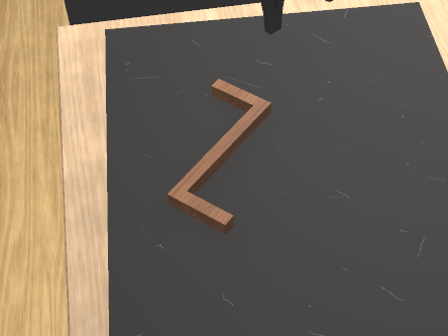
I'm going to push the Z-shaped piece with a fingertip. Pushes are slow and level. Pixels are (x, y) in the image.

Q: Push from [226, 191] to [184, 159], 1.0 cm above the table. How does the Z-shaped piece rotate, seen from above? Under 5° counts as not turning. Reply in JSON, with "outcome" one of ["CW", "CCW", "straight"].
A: {"outcome": "CW"}

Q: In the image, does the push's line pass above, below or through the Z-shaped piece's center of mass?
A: Below it

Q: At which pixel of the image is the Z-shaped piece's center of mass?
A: [222, 151]

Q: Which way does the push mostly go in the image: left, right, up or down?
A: left
